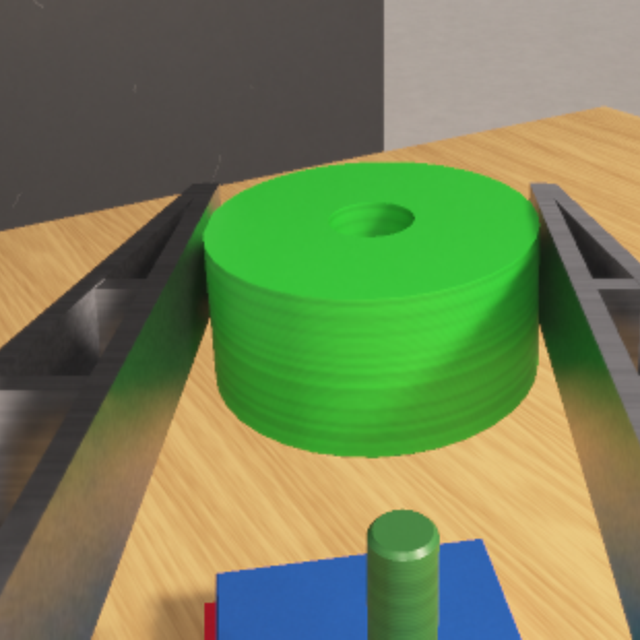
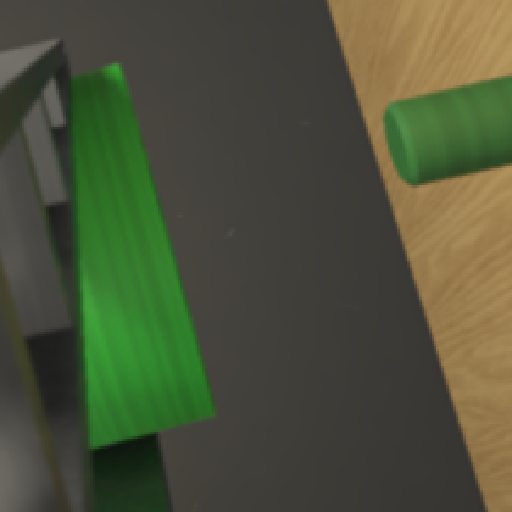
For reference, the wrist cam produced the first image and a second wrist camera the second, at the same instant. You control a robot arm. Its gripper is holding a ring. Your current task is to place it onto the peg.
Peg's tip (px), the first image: (402, 530)
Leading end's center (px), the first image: (377, 357)
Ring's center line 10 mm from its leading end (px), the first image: (374, 282)
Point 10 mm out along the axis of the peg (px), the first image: (403, 462)
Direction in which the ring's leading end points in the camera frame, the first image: [0.03, 0.96, 0.27]
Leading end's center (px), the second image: (167, 234)
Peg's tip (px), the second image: (395, 145)
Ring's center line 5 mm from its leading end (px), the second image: (123, 246)
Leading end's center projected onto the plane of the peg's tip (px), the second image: (406, 180)
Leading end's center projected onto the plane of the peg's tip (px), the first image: (377, 542)
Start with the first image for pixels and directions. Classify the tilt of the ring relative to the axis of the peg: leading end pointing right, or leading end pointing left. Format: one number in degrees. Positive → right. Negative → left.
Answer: 2
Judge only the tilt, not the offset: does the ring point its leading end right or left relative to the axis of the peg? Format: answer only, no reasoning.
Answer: Right
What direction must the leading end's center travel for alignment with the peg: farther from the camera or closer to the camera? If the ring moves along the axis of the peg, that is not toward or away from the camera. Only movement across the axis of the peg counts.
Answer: Farther
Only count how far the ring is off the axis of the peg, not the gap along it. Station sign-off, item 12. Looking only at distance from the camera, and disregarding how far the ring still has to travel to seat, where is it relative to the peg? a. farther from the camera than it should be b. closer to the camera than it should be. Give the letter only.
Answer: b
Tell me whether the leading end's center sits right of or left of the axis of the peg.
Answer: Left
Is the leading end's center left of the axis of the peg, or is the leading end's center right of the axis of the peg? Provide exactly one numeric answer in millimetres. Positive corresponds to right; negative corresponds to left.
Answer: -3
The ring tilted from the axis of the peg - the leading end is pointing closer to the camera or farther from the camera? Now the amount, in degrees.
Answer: 1° farther
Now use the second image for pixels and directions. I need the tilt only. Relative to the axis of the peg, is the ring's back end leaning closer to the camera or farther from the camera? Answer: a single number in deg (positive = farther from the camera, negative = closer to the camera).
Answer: -1
